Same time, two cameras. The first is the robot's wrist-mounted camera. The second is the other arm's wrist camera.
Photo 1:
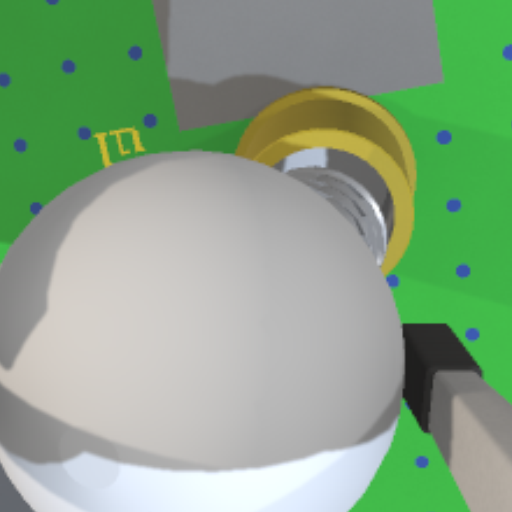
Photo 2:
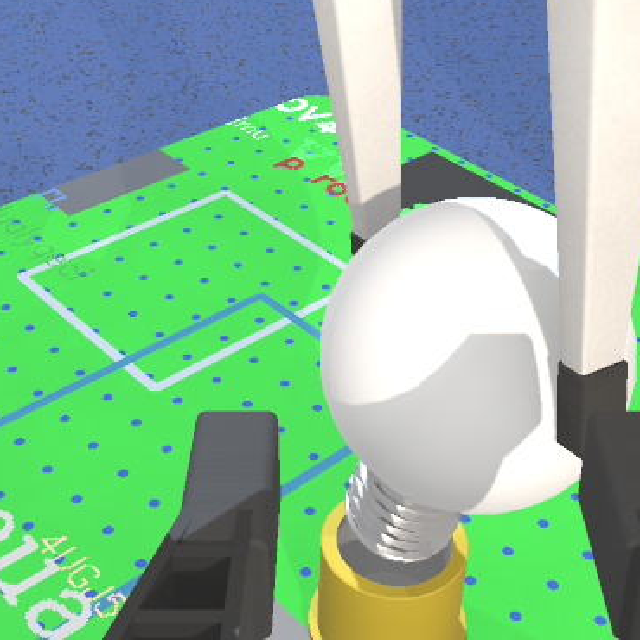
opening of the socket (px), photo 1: [321, 217]
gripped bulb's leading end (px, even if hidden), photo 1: [320, 232]
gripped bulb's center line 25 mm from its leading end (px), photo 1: [273, 278]
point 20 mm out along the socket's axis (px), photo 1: [320, 251]
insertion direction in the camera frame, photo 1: [0.19, -0.34, 0.92]
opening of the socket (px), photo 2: [394, 539]
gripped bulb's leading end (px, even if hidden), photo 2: [398, 512]
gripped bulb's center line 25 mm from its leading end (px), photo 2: [427, 453]
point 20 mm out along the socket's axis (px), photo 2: [400, 475]
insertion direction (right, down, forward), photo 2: [-0.04, 0.84, 0.53]
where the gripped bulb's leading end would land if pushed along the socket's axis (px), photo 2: [395, 539]
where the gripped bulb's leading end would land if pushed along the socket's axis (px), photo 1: [320, 218]
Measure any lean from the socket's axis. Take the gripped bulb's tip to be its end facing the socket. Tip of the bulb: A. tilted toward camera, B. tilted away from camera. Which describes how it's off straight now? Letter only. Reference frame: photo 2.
B
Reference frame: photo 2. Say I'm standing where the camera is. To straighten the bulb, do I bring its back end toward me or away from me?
Away
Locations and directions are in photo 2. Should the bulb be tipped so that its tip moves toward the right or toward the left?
Its tip should move toward the right.
